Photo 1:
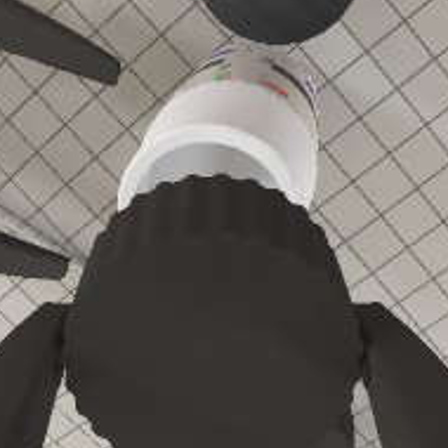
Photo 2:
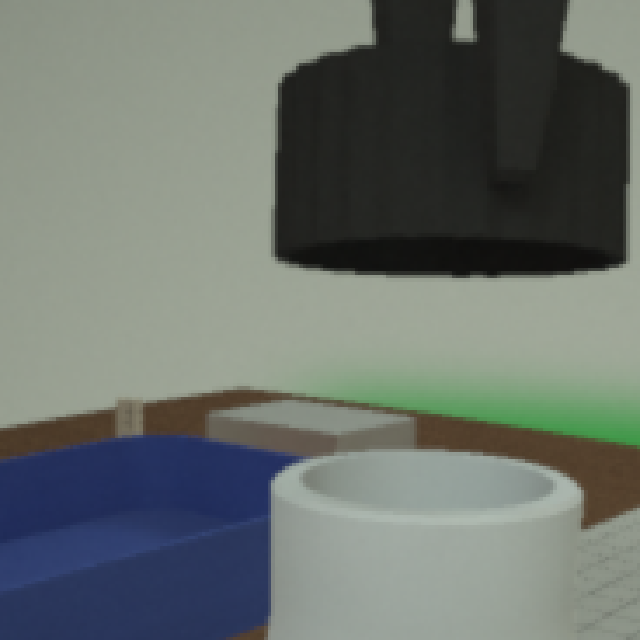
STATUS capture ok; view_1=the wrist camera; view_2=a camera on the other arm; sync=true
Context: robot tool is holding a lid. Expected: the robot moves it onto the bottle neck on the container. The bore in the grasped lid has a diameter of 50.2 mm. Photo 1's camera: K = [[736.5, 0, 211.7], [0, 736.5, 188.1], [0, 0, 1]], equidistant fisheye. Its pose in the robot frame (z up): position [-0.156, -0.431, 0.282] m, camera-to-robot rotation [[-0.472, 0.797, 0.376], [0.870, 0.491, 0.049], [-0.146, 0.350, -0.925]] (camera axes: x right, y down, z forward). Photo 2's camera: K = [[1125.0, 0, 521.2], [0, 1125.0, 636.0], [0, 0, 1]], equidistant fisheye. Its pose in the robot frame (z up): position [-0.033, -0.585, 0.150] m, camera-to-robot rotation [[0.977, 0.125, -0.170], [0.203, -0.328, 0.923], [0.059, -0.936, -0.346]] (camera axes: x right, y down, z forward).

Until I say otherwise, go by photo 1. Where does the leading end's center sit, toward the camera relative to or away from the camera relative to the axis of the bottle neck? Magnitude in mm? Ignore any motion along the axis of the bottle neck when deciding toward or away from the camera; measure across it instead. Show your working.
Photo 1: leading end at (212, 295), bottle neck at (209, 217)
Photo 2: leading end at (450, 259), bottle neck at (427, 478)
Let g be the gap along the axis, d the offset away from photo 1's camera, and s the offset to the right in photo 1
s ≈ 6.5 mm
In photo 1 it looks 15.2 mm out along the axis: 0.41 g + 0.91 d - 0.04 s = 15.2
In photo 2 it looks 34.7 mm out along the axis: 0.98 g - 0.02 d + 0.22 s = 34.7
Solving: g = 34.0 mm, d = 1.7 mm
=> Away, 1.7 mm
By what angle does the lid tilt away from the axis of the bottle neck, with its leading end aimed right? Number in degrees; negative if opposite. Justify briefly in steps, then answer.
Leading end at (212, 295)
20 mm back along its center line: (212, 346)
If it were straight, that would be at (196, 345)
The difference has a component of 14.8 px right
At about 5.28 px/mm, that's 14.8 / 5.28 = 2.8 mm
Its tail end leans asin(2.8 / 20) = 8° that way, so its leading end points left
=> -8
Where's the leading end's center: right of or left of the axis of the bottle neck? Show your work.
Leading end at (212, 295), bottle neck at (209, 217)
Gap along the axis ≈ 34.1 mm
Pushed straight on, it lands at (231, 230)
Its miss has a component of 25.7 px right
Scale that way ≈ 3.93 px/mm
Offset = 25.7 / 3.93 = 6.5 mm
=> Right
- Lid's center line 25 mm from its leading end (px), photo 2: (453, 106)
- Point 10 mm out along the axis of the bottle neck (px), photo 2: (430, 415)
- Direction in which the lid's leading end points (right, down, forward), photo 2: [-0.02, 0.98, 0.21]
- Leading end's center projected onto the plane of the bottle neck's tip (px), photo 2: (440, 470)
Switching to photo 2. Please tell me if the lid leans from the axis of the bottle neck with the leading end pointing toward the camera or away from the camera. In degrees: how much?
Toward, 8°
